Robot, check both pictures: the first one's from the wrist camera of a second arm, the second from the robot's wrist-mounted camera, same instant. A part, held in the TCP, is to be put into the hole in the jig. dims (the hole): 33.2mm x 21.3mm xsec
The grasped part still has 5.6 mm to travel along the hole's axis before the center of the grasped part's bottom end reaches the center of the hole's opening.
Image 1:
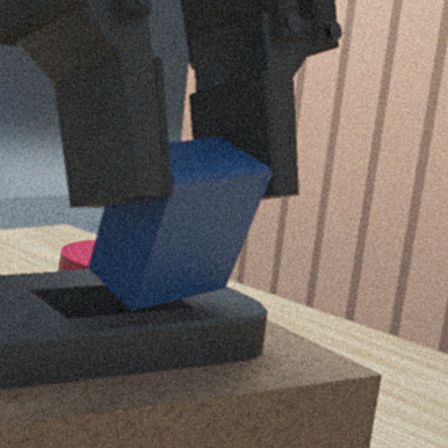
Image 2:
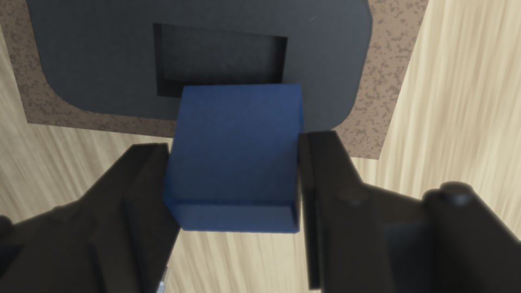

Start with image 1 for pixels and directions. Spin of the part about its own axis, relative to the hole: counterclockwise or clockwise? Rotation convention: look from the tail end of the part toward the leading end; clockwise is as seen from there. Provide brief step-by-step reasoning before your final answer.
Across its leading end, its midline runs from x=136, y=264 to x=176, y=299
Matched to the hole, that would run from x=140, y=263 to x=171, y=300
So it's rolled about 11° counterclockwise
Final answer: counterclockwise

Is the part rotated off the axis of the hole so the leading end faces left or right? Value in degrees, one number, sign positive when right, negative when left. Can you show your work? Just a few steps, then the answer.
Leading end at x=155, y=281
30 mm back along its center line: x=195, y=166
If it were straight, that would be at x=168, y=152
The difference has a component of 26.5 px right
At about 4.74 px/mm, that's 26.5 / 4.74 = 5.6 mm
Its tail end leans asin(5.6 / 30) = 11° that way, so its leading end points left
Final answer: -11

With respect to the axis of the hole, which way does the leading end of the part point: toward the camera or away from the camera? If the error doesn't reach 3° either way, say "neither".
away
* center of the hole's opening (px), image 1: x=110, y=298
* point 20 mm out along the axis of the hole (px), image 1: x=117, y=216
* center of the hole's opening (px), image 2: x=219, y=68
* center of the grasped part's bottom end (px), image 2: x=246, y=102
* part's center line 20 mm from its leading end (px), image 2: x=238, y=170
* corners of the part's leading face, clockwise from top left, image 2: x=189, y=85, x=296, y=83, x=300, y=118, x=202, y=119
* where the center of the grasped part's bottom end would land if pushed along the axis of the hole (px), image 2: x=248, y=91
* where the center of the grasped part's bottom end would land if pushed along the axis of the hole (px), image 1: x=153, y=304

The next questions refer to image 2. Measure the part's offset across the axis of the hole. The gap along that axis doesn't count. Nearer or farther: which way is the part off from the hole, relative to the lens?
Farther

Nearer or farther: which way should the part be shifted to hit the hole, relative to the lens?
Nearer
